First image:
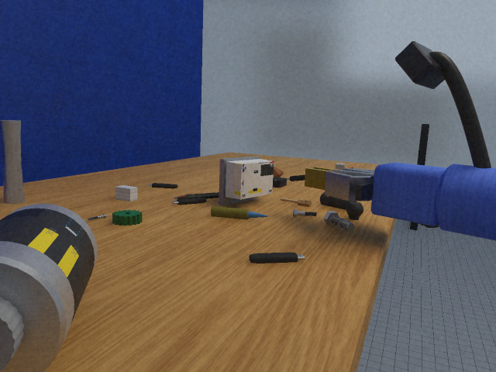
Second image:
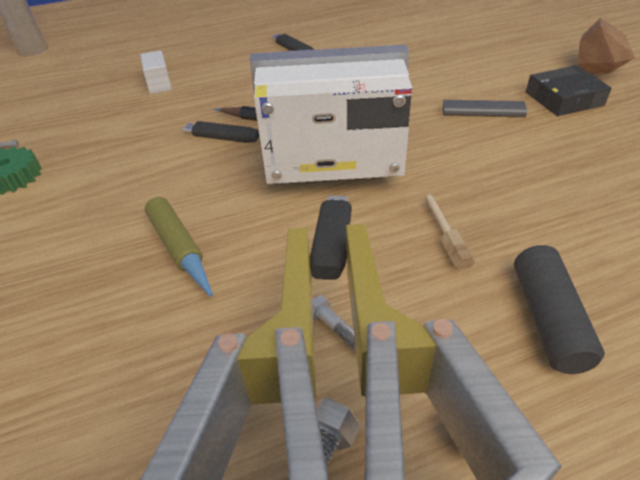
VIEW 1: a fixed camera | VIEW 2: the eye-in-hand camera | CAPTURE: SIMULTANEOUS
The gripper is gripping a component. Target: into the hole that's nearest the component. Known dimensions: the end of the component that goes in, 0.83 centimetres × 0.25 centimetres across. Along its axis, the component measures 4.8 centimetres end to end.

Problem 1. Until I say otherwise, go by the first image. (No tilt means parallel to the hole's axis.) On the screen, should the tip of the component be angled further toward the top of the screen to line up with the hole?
Yes
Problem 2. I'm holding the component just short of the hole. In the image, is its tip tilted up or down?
Down
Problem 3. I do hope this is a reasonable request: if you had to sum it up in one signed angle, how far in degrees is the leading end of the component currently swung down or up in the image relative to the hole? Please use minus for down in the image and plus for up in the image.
-10°
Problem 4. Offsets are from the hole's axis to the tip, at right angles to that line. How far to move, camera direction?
3.0 mm toward the camera.
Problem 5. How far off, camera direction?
3.0 mm too far from the camera.
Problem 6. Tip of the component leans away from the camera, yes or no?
Yes
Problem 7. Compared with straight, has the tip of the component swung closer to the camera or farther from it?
farther
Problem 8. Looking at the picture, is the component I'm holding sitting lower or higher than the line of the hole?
lower
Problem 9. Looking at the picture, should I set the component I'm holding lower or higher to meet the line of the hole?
higher
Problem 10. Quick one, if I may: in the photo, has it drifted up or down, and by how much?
Down, 2.5 mm
